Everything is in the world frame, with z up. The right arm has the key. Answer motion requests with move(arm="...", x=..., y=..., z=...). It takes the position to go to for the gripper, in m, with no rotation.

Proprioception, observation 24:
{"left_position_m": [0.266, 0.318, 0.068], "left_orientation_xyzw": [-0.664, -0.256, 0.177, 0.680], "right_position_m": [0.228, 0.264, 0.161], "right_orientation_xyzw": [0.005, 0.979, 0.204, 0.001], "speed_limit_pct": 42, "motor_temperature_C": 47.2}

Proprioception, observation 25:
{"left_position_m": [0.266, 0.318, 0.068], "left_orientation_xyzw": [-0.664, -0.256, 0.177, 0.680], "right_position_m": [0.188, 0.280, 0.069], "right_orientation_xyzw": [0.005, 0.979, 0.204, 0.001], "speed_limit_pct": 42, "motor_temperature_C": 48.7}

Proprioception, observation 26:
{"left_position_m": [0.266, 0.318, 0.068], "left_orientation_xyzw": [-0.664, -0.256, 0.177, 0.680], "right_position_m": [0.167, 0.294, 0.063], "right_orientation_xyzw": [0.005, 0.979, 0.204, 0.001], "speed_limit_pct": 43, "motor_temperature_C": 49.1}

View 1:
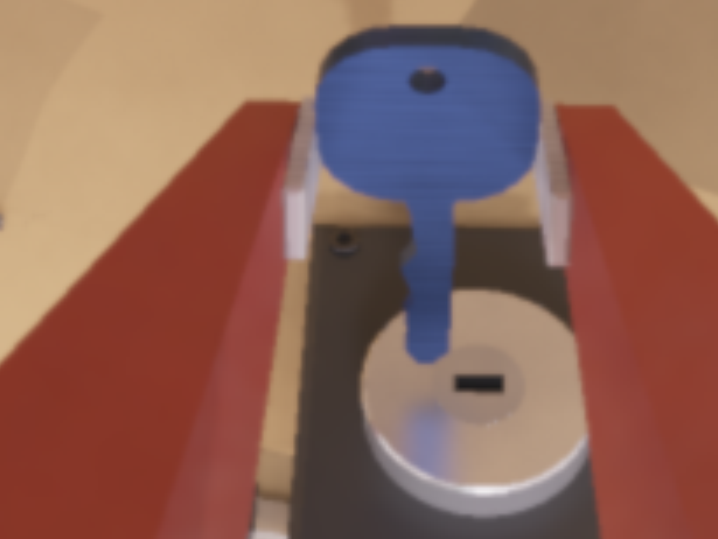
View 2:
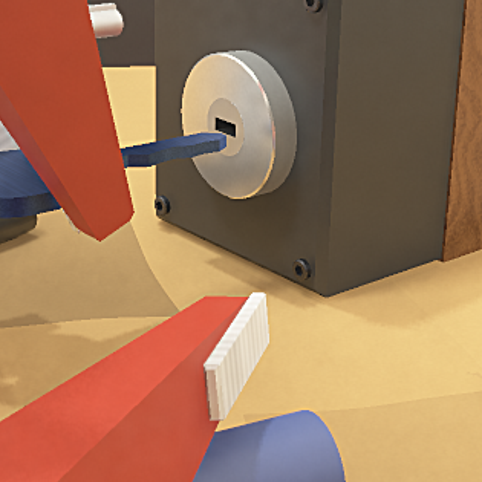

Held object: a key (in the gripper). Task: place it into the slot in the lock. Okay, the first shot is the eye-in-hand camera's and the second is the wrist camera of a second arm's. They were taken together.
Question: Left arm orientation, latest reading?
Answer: [-0.664, -0.256, 0.177, 0.680]
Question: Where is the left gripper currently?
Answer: [0.266, 0.318, 0.068]
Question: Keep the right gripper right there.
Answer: move(arm="right", x=0.167, y=0.294, z=0.063)
